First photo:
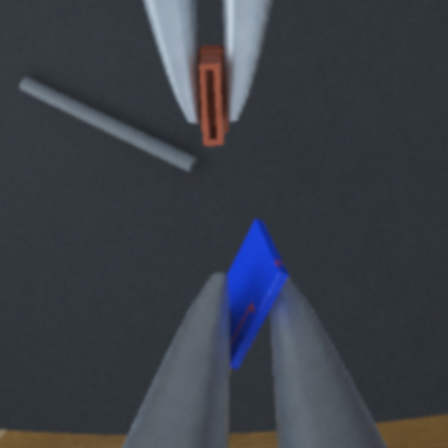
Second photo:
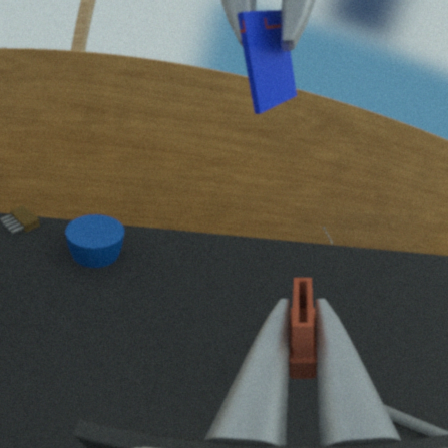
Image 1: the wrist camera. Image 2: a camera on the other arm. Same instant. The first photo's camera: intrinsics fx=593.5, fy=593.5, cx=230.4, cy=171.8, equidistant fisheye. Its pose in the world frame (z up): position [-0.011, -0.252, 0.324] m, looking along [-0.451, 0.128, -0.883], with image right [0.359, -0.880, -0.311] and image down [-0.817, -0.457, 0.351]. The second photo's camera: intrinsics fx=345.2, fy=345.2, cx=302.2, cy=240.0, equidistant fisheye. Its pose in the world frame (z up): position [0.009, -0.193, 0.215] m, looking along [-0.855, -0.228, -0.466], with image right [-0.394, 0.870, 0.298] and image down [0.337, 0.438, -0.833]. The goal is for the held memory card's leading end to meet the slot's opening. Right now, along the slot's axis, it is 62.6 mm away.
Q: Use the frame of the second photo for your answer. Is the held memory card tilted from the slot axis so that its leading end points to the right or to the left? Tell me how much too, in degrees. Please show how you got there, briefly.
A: Leading end at [277, 104]
30 mm back along its center line: [263, 16]
If it were straight, that would be at [276, 17]
The difference has a component of 12.6 px to the left
At about 3.15 px/mm, that's 12.6 / 3.15 = 4.0 mm
Its back end leans asin(4.0 / 30) = 8° that way, so its leading end points to the right
Answer: right, 8°

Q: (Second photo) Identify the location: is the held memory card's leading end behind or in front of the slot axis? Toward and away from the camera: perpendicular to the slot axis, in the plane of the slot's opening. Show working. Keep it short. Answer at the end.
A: The second photo: leading end at [277, 104], slot at [302, 299]
The first photo: leading end at [238, 260], slot at [211, 105]
Let g be the gap along the axis, d the offset away from the second photo's camera, and s the offset to the right in the second photo
s ≈ -7.6 mm
In the second photo it looks 62.9 mm out along the axis: 0.82 g + 0.58 d + 0.02 s = 62.9
In the first photo it looks 37.6 mm out along the axis: 0.32 g + 0.93 d + 0.2 s = 37.6
Solving: g = 62.3 mm, d = 20.6 mm
Answer: behind

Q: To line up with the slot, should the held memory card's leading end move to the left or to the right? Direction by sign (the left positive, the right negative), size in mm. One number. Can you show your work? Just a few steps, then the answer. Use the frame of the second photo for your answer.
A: Leading end at [277, 104], slot at [302, 299]
Gap along the axis ≈ 62.6 mm
Pushed straight in, it lands at [281, 269]
Its miss has a component of 20.7 px to the left
Scale that way ≈ 2.72 px/mm
Offset = 20.7 / 2.72 = 7.6 mm
Answer: -7.6

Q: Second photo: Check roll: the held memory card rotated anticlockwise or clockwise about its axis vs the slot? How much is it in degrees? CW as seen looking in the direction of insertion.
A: clockwise, 28°

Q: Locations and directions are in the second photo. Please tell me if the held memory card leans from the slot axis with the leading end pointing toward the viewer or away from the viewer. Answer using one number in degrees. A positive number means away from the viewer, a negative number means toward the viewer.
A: 9

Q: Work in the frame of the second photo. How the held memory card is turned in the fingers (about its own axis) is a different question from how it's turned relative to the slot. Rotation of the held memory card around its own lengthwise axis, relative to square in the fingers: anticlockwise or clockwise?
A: clockwise

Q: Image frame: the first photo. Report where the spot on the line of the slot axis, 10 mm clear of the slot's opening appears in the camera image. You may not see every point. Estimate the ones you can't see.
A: [210, 115]

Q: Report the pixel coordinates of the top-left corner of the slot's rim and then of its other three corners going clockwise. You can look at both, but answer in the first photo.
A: [205, 70], [213, 69], [217, 139], [209, 140]

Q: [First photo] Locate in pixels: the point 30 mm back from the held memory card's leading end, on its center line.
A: [256, 318]

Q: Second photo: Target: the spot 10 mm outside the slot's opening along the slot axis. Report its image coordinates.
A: [302, 274]

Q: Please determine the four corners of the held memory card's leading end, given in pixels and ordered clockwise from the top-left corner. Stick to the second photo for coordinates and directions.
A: [254, 114], [291, 96], [296, 96], [260, 114]

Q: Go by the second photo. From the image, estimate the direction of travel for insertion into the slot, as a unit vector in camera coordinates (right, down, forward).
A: [0.00, 0.90, 0.43]

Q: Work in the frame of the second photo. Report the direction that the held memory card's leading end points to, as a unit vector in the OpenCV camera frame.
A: [0.13, 0.81, 0.57]

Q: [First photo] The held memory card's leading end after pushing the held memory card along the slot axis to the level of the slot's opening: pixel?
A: [238, 161]

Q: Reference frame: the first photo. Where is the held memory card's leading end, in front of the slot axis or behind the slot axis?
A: behind

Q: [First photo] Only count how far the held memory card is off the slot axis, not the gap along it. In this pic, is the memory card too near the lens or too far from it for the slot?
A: Too far

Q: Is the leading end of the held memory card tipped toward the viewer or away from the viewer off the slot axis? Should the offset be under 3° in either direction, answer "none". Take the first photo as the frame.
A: away
